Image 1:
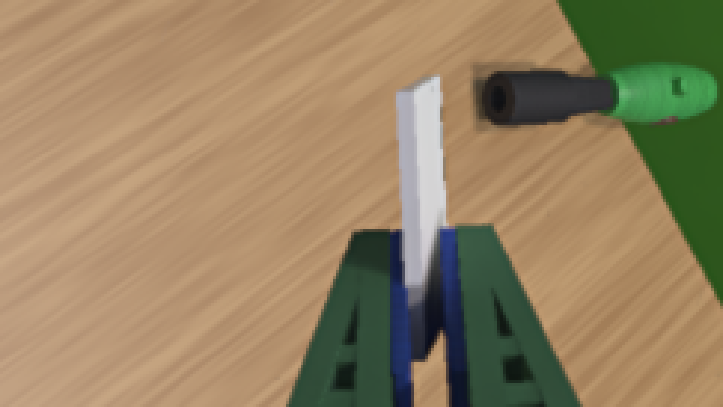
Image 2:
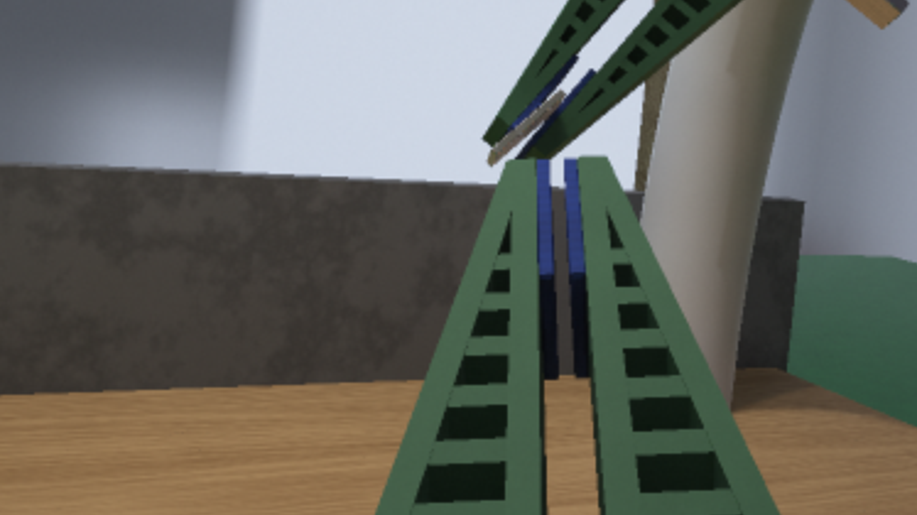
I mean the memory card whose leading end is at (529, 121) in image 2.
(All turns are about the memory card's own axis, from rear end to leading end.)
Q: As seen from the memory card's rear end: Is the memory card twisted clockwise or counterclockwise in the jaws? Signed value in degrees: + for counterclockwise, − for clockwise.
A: 8
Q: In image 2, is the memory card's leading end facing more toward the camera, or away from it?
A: Toward
